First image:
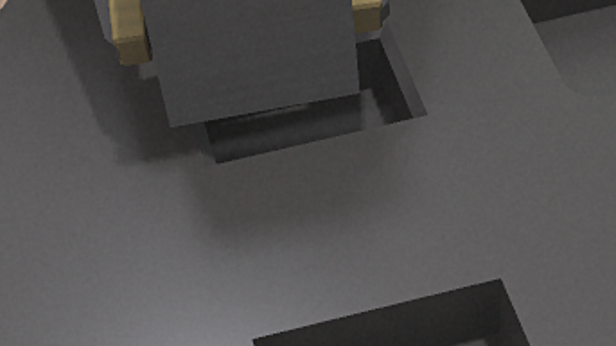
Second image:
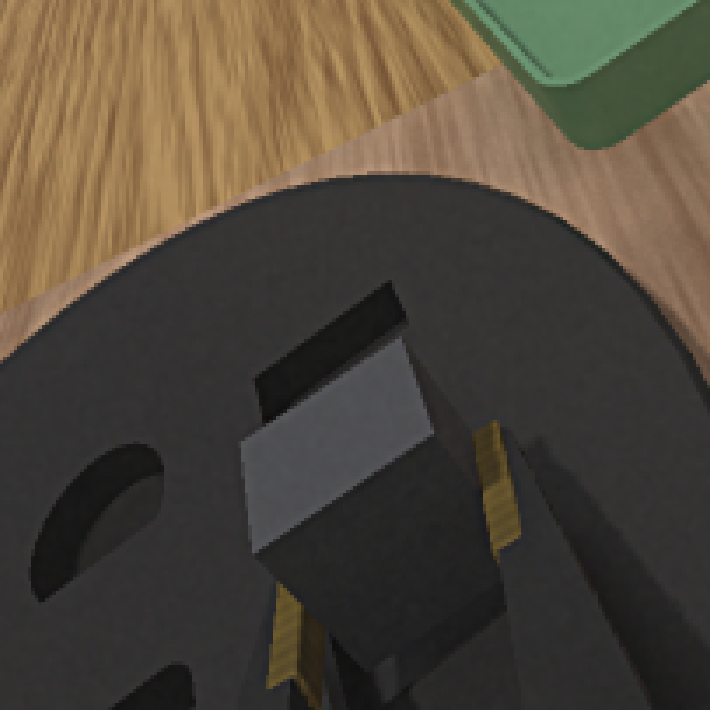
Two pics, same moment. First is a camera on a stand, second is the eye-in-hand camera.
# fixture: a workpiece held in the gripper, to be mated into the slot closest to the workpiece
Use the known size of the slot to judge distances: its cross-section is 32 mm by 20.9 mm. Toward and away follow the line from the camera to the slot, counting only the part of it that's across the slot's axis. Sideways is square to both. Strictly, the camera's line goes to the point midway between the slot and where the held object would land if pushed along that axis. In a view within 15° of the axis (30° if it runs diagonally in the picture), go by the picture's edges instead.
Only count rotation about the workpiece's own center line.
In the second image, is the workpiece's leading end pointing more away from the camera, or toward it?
away
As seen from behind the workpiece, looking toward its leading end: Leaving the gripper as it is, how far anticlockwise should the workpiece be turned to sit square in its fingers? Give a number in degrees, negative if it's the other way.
-3.3
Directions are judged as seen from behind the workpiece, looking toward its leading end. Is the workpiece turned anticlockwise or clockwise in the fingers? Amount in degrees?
3.3° anticlockwise
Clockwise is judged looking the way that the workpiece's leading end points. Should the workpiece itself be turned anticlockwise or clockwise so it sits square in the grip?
clockwise
